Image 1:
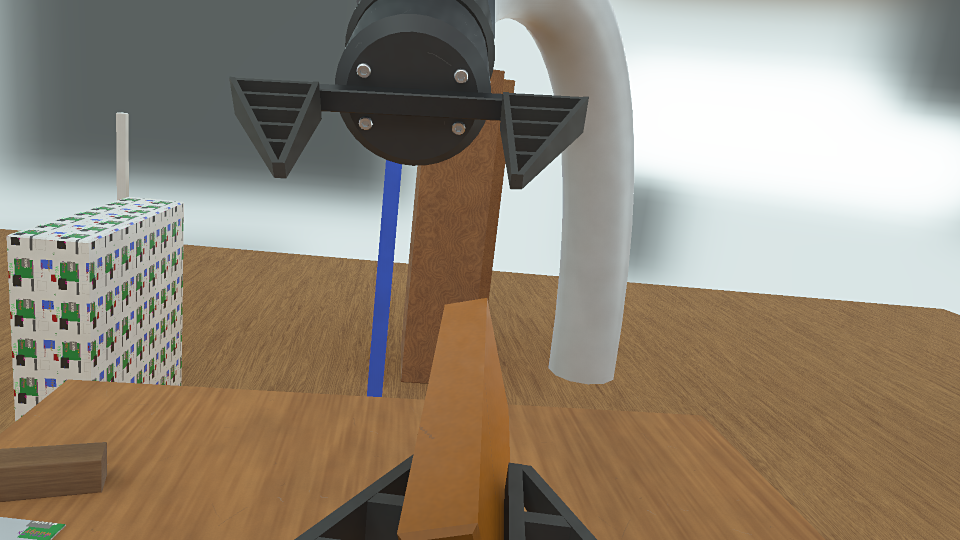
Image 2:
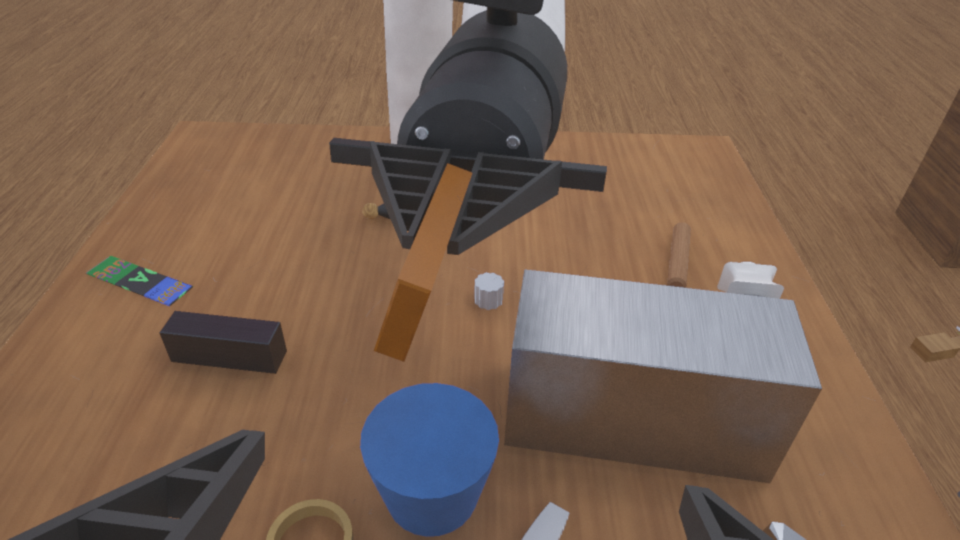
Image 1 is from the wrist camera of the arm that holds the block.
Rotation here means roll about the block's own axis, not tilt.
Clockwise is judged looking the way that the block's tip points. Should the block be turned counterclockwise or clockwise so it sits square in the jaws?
clockwise

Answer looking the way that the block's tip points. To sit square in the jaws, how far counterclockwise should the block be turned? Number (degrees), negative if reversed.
-17

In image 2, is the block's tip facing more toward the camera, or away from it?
toward
